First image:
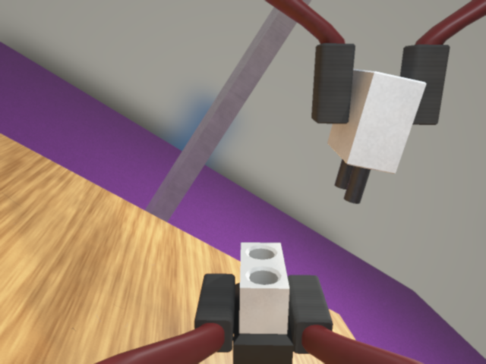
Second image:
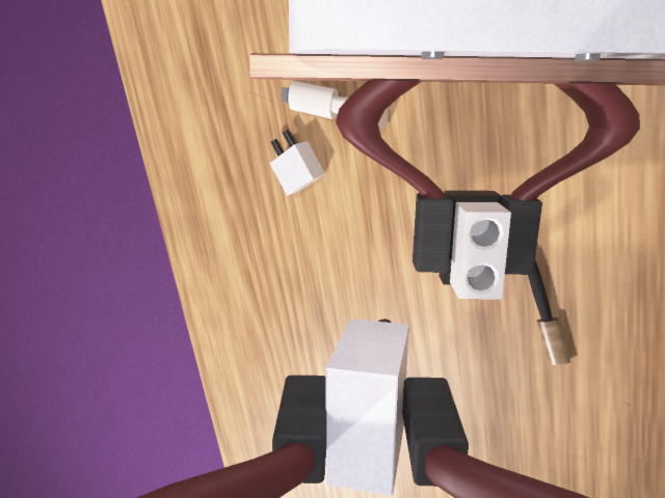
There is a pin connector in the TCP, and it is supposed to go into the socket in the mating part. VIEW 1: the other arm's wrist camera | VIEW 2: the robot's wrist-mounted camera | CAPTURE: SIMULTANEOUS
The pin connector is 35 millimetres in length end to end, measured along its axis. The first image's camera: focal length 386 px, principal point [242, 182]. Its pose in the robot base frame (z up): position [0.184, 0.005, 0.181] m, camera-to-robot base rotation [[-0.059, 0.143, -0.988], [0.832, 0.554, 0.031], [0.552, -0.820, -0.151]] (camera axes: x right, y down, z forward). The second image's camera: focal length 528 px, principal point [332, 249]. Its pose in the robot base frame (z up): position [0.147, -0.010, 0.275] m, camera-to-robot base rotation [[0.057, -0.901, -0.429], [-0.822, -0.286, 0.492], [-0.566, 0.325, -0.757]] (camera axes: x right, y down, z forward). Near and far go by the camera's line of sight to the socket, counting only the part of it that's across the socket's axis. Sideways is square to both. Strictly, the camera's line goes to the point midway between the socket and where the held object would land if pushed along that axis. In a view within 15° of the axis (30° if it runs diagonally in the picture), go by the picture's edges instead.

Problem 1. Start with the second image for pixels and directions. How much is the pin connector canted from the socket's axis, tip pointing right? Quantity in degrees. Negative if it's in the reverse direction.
+10
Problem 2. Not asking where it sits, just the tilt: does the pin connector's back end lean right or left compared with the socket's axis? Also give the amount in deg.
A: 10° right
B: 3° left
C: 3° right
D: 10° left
D
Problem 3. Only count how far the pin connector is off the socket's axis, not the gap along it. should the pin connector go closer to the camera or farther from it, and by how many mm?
closer to the camera, 8.6 mm
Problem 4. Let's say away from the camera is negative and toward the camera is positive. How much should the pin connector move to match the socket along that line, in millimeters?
+8.6 mm
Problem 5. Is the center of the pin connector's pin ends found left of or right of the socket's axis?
left
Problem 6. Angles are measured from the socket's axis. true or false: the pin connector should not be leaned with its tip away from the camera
true
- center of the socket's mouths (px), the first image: [262, 262]
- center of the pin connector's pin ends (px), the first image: [346, 193]
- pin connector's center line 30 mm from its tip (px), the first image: [377, 92]
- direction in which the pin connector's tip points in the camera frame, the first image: [-0.20, 0.93, 0.30]
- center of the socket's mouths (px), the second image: [484, 256]
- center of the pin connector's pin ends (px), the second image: [383, 350]
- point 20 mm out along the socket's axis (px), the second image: [506, 284]
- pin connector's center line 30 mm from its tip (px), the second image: [364, 419]
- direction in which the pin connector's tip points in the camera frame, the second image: [0.22, -0.26, 0.94]
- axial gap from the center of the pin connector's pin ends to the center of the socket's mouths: 1.21 cm
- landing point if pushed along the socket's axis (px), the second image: [381, 329]
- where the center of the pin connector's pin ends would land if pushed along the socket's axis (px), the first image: [342, 230]
